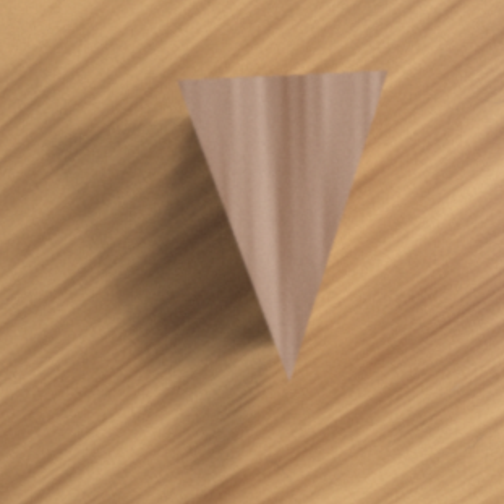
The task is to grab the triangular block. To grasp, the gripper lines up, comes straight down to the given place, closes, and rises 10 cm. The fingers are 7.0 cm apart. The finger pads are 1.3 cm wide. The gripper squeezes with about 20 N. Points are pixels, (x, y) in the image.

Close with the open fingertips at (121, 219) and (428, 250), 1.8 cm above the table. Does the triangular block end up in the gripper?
Yes
